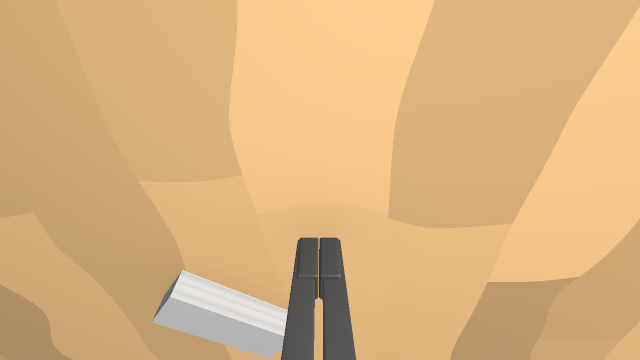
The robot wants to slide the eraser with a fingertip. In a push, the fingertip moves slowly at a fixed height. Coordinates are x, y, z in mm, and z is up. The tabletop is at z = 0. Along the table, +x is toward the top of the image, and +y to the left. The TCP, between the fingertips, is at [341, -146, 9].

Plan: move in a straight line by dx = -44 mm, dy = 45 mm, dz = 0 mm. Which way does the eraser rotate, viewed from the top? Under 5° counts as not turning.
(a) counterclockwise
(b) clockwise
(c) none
a

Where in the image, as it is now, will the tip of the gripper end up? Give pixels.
[220, 314]

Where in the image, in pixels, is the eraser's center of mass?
[228, 317]
